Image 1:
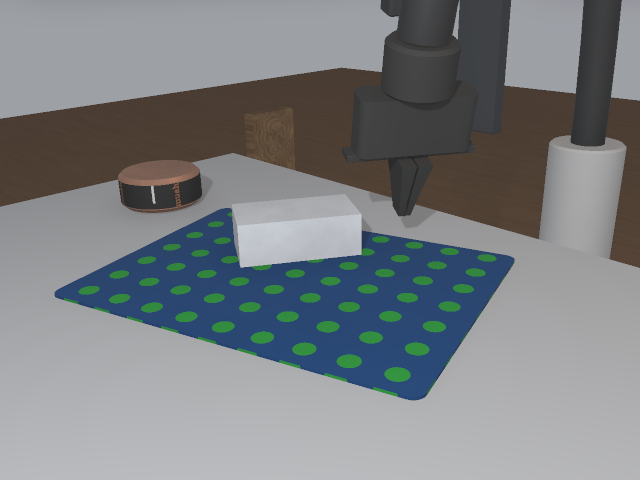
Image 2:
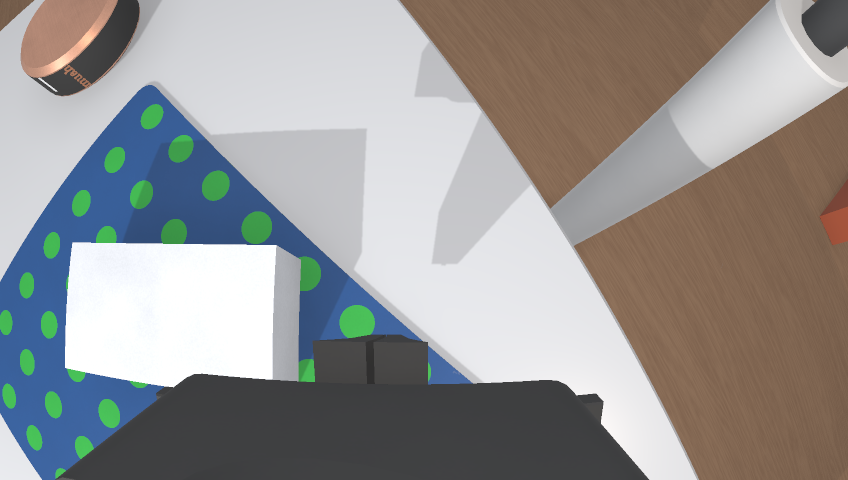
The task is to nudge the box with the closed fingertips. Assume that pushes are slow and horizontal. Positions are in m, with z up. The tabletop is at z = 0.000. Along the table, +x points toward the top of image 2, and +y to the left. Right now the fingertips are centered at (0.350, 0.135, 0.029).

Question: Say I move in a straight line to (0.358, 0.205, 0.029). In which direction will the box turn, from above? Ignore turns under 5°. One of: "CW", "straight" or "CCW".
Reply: straight

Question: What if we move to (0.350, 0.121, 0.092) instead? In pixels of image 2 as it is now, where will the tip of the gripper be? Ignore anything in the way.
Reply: (432, 375)

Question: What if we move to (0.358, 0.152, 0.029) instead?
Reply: (340, 331)

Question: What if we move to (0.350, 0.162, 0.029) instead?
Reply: (311, 353)

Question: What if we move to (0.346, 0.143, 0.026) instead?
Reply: (364, 362)
